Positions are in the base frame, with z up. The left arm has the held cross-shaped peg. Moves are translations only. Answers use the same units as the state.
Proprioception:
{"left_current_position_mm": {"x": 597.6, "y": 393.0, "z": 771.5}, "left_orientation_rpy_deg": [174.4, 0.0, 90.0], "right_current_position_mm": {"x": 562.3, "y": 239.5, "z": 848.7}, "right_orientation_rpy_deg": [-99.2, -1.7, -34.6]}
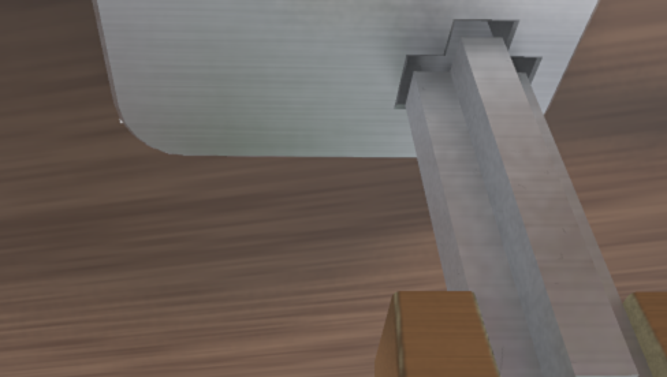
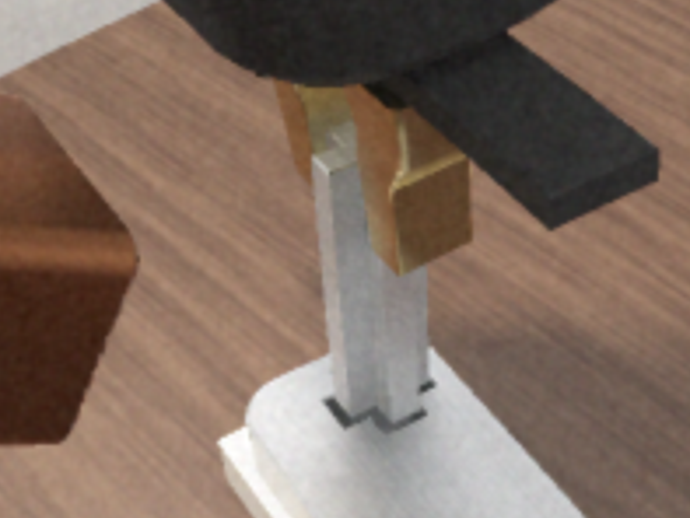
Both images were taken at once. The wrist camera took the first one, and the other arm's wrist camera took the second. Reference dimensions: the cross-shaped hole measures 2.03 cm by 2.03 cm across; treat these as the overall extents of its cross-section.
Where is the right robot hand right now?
{"x": 562.3, "y": 239.5, "z": 848.7}
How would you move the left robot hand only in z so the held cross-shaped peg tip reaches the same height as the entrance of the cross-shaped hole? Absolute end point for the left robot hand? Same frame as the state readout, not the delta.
{"x": 597.6, "y": 393.0, "z": 771.3}
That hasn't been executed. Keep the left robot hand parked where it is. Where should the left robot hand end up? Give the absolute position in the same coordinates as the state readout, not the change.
{"x": 597.6, "y": 393.0, "z": 771.5}
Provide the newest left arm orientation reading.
[174.4, 0.0, 90.0]
